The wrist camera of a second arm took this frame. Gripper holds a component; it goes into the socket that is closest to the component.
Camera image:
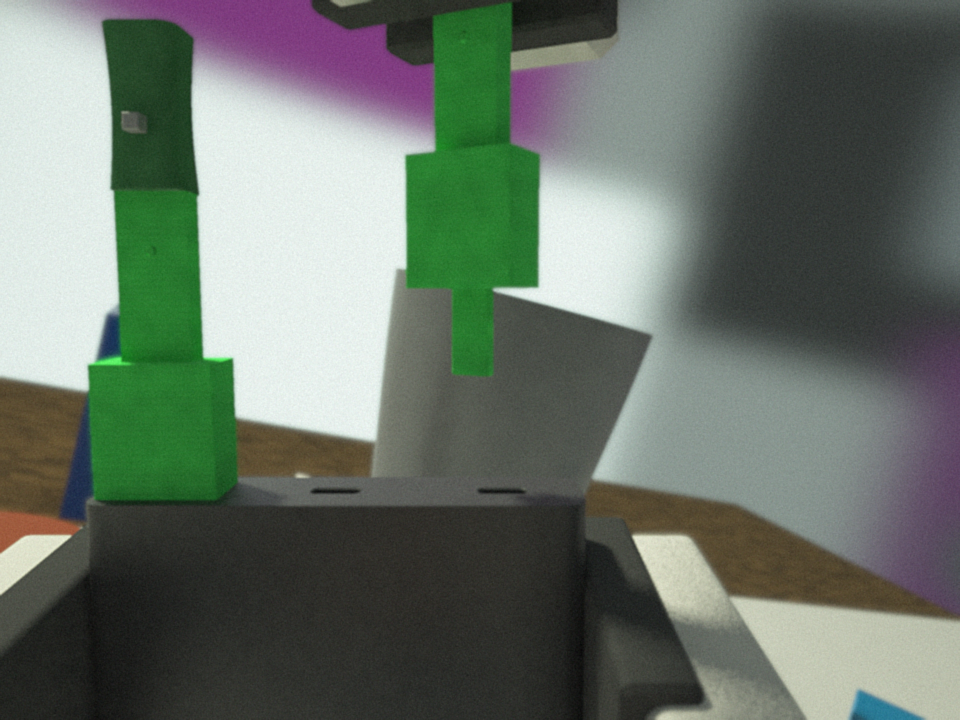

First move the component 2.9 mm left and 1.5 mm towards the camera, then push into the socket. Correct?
Not yet. That move goes the wrong way. Twist the component 29° counterclockwise, as seen from its rear end. Shift the component 2.9 mm right and 1.5 mm towards the camera. Then guide it straight in.

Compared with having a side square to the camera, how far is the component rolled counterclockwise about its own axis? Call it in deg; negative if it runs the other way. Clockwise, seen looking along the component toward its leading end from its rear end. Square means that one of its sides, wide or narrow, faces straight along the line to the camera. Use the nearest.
-29

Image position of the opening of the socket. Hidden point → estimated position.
x=502, y=490

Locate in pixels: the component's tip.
x=472, y=374

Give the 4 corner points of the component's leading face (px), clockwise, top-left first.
x=450, y=374, x=458, y=372, x=494, y=375, x=487, y=377

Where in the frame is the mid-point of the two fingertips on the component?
x=471, y=25

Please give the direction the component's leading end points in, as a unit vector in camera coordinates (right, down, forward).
[0.00, 1.00, 0.10]

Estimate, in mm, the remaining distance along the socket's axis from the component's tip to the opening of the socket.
11.2 mm

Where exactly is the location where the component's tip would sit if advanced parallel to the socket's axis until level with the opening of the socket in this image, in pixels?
x=472, y=486
